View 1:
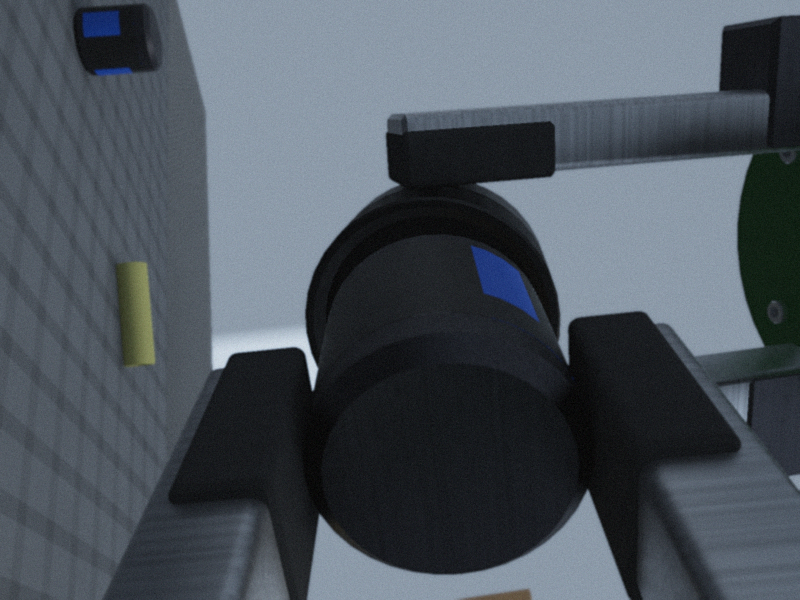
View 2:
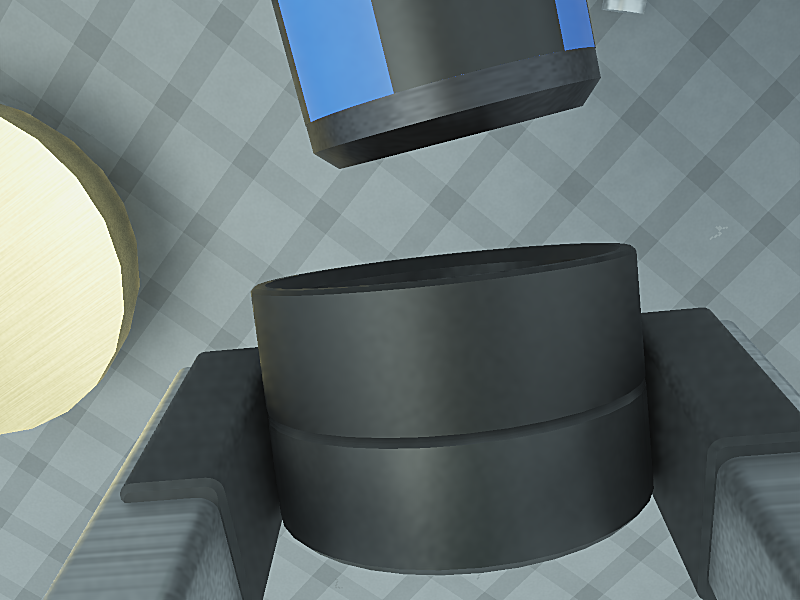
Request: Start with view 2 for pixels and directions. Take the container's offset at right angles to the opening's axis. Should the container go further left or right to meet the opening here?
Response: left

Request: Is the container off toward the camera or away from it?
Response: toward

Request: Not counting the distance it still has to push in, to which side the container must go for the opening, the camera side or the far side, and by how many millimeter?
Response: To the far side, 1.4 mm.

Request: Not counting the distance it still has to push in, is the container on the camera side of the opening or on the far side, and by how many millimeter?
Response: On the camera side, 1.4 mm.

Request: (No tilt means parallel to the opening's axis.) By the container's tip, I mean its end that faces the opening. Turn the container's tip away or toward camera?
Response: toward

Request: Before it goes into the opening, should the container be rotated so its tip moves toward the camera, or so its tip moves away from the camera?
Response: It should be rotated so its tip moves toward the camera.

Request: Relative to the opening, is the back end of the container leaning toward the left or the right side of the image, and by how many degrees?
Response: Toward the left side, 7.5 degrees
